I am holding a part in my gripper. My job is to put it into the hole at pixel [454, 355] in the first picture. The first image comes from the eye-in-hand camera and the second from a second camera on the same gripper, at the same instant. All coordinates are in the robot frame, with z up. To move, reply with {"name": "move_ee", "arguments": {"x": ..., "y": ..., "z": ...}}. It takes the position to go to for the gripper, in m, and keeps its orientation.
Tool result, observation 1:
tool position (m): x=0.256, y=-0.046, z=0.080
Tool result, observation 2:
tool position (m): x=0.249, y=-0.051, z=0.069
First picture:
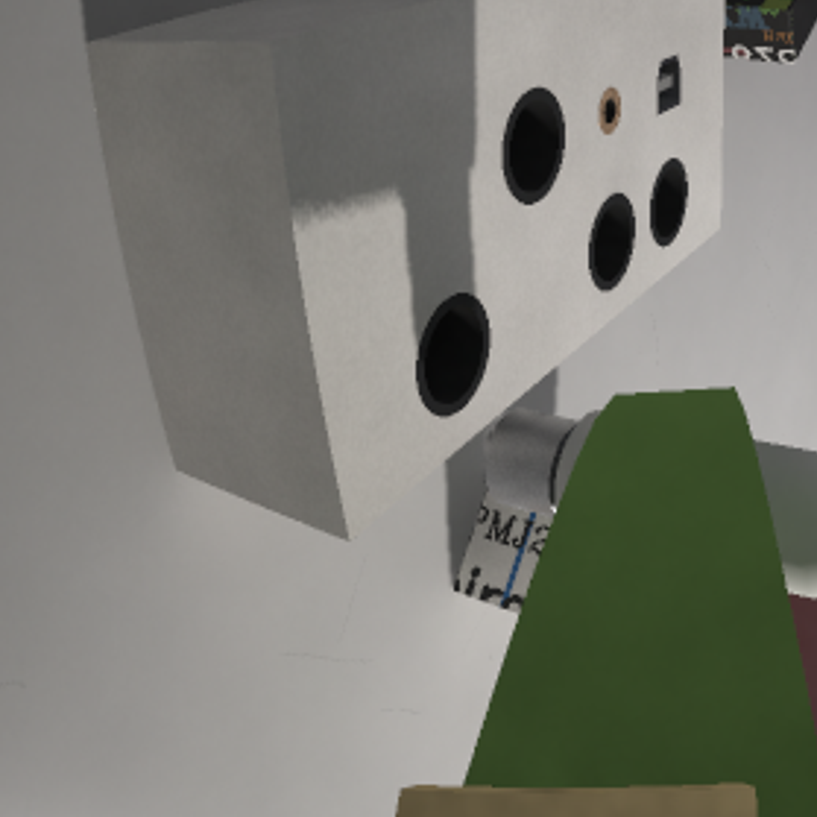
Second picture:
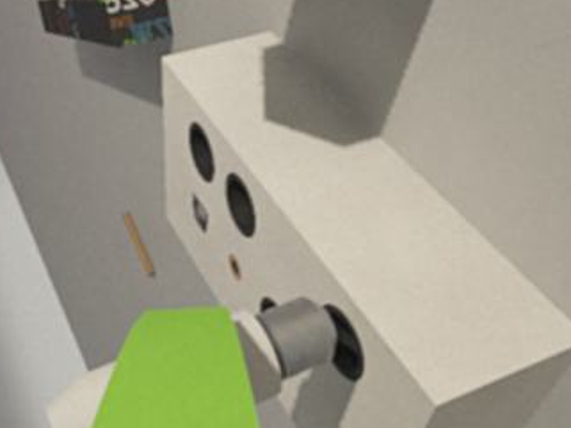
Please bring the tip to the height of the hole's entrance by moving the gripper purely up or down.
{"name": "move_ee", "arguments": {"x": 0.249, "y": -0.051, "z": 0.061}}
